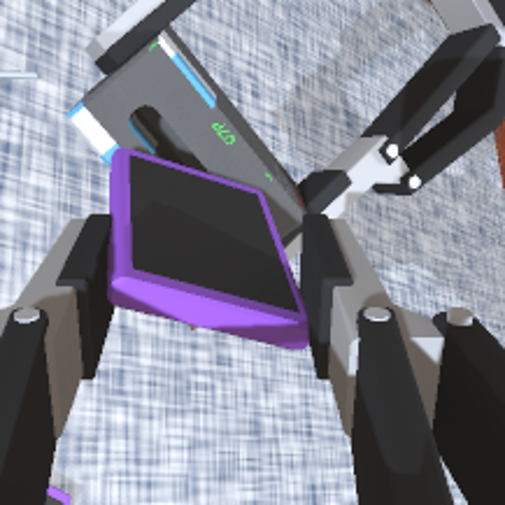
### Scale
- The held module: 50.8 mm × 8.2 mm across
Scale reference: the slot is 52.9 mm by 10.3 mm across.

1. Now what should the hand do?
Tilt the held module's tail end 8.1° to the left and 7.5° toward the viewer, pivoting on its leading end. Roll it 29.7° clockwise, as seen from its tail end. Then slide it straight in.

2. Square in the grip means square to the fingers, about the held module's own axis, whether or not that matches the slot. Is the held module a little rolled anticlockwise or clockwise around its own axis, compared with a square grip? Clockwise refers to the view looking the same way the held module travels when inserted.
clockwise

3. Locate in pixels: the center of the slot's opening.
(189, 173)

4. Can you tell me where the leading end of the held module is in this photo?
(189, 179)

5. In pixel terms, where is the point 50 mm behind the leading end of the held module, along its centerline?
(204, 263)

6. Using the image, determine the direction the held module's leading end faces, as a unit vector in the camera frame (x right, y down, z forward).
[-0.12, -0.52, 0.85]

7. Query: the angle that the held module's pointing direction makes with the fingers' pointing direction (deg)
11.0°

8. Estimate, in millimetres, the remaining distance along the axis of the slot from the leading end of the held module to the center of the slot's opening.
Hard to tell from this far: about 0 to 18 mm. A closer look would help.

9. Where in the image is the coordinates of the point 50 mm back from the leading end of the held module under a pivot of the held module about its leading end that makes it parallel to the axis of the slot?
(181, 237)

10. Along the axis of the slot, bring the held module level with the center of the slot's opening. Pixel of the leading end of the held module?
(189, 173)
